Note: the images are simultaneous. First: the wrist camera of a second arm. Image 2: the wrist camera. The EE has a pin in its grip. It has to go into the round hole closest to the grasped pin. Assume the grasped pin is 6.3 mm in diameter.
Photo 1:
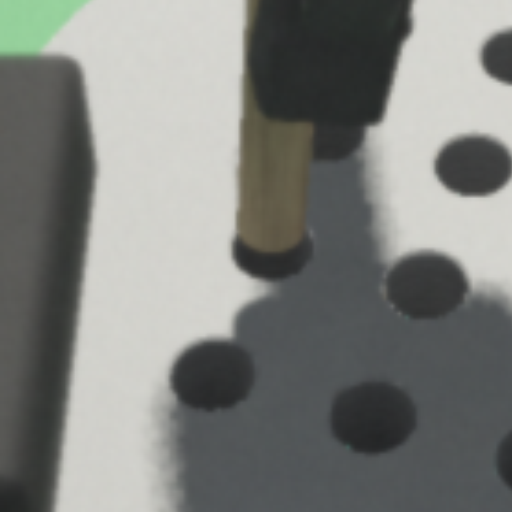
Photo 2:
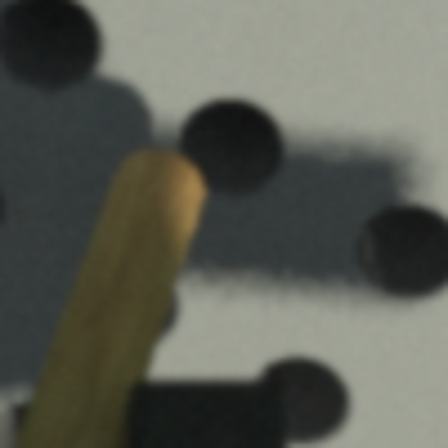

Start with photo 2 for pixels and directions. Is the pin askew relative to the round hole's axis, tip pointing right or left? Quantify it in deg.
Right, 1°
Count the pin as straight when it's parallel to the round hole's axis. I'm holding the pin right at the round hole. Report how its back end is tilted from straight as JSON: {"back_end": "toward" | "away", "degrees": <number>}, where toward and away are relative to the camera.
{"back_end": "away", "degrees": 6}
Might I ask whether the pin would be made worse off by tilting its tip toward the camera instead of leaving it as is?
Yes
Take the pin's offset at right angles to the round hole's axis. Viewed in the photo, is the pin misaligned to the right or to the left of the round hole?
Left
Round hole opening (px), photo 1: (271, 246)
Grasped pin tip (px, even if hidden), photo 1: (270, 228)
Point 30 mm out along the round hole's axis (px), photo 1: (249, 23)
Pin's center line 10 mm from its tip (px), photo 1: (274, 158)
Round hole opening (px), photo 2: (229, 149)
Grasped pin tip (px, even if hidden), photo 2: (159, 185)
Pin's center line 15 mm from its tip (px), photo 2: (120, 300)
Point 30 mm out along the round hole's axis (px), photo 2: (182, 346)
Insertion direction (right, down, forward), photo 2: [0.17, -0.49, 0.86]
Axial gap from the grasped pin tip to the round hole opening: 8 mm
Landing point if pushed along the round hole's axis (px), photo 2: (172, 142)
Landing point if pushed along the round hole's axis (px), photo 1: (275, 281)
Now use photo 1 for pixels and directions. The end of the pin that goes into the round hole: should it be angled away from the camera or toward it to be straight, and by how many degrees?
Toward the camera, 2°
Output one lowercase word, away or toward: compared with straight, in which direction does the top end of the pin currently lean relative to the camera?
toward
